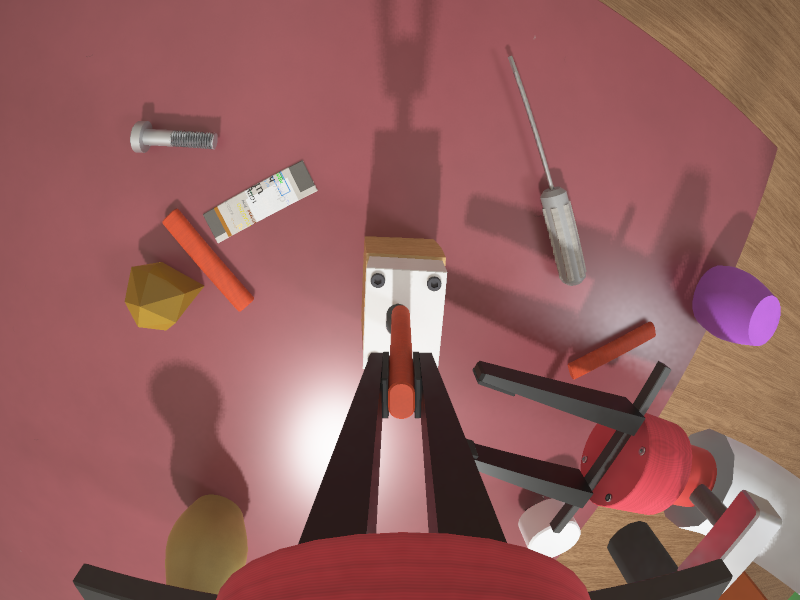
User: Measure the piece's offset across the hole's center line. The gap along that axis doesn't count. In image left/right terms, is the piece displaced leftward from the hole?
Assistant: No

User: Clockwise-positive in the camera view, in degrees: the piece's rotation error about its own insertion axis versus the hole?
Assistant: -4°

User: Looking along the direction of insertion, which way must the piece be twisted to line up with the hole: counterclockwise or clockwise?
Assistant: clockwise

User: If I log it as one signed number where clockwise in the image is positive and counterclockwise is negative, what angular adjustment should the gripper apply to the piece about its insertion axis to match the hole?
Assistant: 4°
